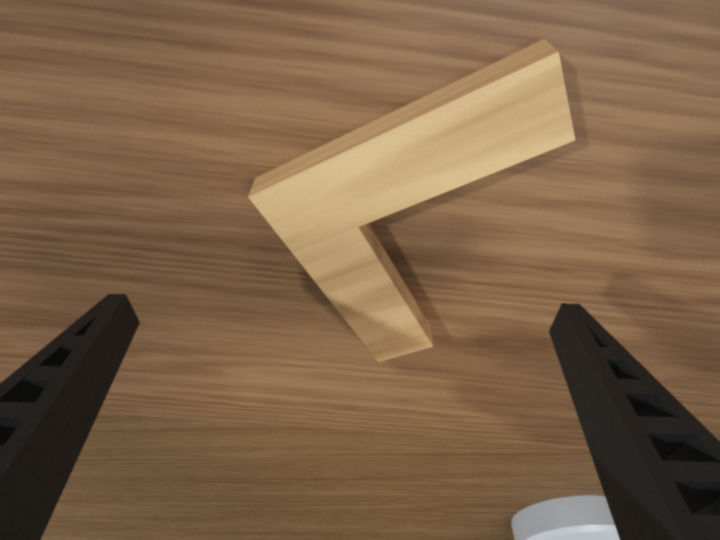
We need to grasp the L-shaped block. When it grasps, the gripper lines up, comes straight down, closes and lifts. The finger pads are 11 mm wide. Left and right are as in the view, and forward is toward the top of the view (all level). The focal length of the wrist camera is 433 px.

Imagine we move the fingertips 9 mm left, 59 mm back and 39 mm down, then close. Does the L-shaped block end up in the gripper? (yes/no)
yes

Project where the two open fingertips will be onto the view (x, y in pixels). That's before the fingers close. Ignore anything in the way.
(199, 336) and (460, 341)
